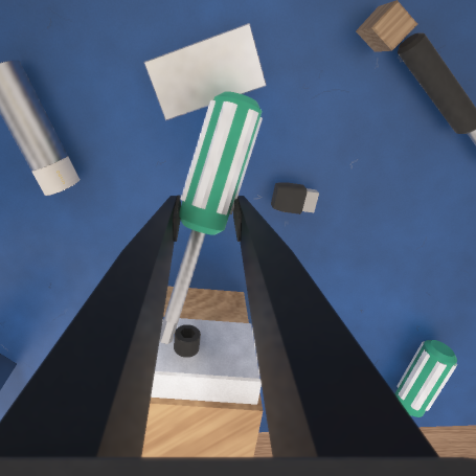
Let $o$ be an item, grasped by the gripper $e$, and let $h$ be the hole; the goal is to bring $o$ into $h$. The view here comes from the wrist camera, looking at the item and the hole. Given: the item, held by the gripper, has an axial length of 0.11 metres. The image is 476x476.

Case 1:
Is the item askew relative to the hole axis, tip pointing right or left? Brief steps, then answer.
Tip at [164, 340]
50 mm back along its center line: [198, 233]
If it were straight, that would be at [171, 239]
The difference has a component of 26.3 px right
At about 2.44 px/mm, that's 26.3 / 2.44 = 10.8 mm
Its back end leans asin(10.8 / 50) = 12° that way, so its tip points left
=> Left
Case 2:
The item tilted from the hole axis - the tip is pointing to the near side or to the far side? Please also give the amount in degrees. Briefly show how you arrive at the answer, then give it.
If it were straight, the item would be seen about 47° from end-on
It's seen about 63° from end-on
Its back end leans 63 - 47 = 16° to the far side, so its tip points to the near side
=> 16° to the near side
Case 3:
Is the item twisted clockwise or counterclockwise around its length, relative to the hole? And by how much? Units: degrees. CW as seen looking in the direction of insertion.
0°
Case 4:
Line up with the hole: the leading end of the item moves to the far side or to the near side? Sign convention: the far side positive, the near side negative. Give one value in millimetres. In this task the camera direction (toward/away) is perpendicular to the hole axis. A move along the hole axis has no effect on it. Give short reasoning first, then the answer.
Tip at [164, 340], hole at [187, 333]
Gap along the axis ≈ 4.4 mm
Pushed straight in, it lands at [164, 348]
Its miss has a component of 16.9 px to the near side
Scale that way ≈ 1.61 px/mm
Offset = 16.9 / 1.61 = 10.5 mm
=> 10.5
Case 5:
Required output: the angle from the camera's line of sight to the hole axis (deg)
48
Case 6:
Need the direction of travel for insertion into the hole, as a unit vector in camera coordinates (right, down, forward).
[-0.09, 0.93, 0.35]
